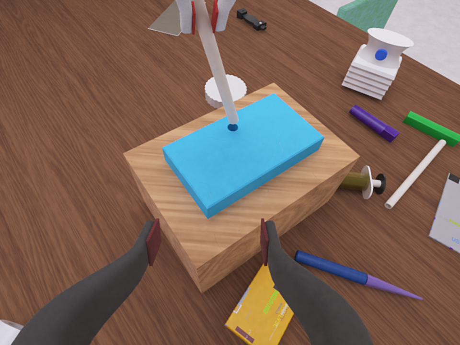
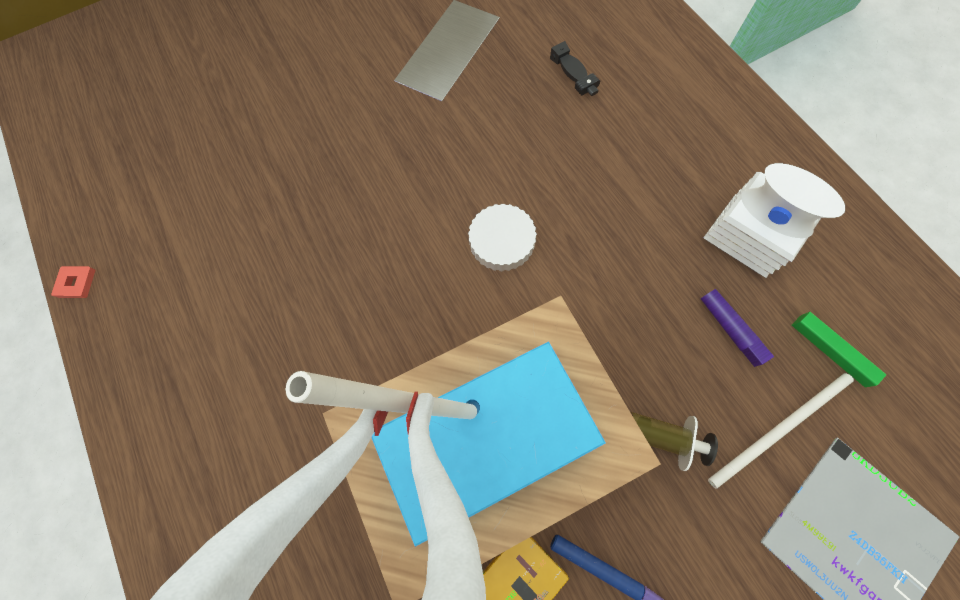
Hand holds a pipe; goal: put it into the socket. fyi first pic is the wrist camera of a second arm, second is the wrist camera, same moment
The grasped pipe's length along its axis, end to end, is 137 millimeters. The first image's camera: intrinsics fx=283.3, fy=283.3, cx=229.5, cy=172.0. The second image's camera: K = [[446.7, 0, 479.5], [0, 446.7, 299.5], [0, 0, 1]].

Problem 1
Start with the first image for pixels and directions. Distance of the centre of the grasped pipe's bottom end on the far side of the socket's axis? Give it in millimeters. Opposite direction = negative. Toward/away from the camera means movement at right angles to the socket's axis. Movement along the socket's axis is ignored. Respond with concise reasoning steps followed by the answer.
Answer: Tip at (233, 120), socket at (232, 127)
Gap along the axis ≈ 11.3 mm
Pushed straight in, it lands at (232, 130)
Its miss has a component of 2.9 px toward the camera
Scale that way ≈ 0.92 px/mm
Offset = 2.9 / 0.92 = 3.2 mm
=> -3.2

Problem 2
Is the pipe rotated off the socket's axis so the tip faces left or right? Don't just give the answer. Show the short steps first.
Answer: Tip at (233, 120)
50 mm back along its center line: (217, 68)
If it were straight, that would be at (238, 63)
The difference has a component of 20.1 px left
At about 1.6 px/mm, that's 20.1 / 1.6 = 12.6 mm
Its top leans asin(12.6 / 50) = 15° that way, so its tip points right
=> Right

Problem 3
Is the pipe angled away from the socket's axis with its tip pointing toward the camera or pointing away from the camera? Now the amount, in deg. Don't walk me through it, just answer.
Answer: Away, 5 deg
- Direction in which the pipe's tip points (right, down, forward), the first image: [0.21, 0.48, 0.85]
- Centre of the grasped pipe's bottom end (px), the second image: (470, 411)
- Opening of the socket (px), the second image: (472, 407)
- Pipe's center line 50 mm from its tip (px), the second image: (433, 406)
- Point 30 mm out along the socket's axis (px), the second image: (469, 402)
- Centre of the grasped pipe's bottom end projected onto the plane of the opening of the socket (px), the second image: (471, 413)

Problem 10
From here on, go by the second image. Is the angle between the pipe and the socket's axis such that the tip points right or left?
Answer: Right
